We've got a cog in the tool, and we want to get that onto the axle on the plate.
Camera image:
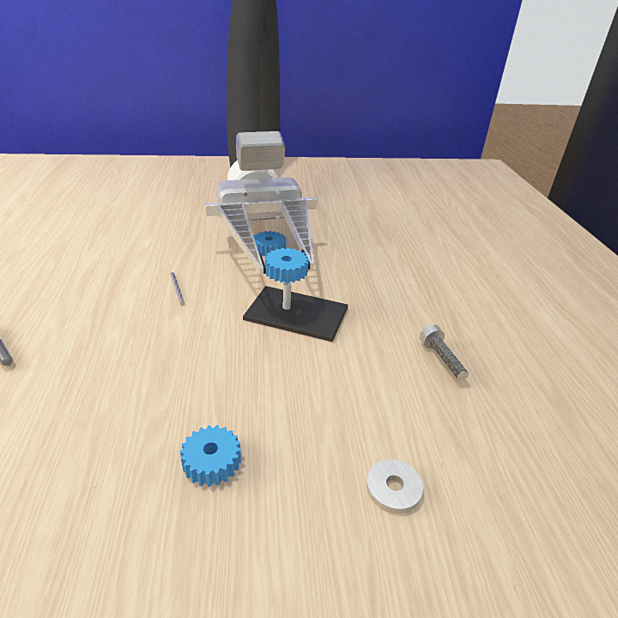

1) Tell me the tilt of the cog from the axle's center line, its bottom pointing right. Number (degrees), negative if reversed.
0
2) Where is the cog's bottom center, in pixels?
(286, 271)
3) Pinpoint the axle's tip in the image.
(287, 283)
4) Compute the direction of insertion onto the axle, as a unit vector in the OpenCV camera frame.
[-0.05, 0.80, 0.59]
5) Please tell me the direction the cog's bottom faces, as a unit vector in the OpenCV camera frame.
[-0.05, 0.80, 0.60]
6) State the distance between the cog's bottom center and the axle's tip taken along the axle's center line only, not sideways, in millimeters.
12.2 mm
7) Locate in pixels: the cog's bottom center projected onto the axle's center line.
(287, 271)
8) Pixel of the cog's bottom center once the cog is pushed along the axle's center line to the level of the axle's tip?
(286, 283)
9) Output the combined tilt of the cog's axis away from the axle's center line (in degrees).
0 degrees
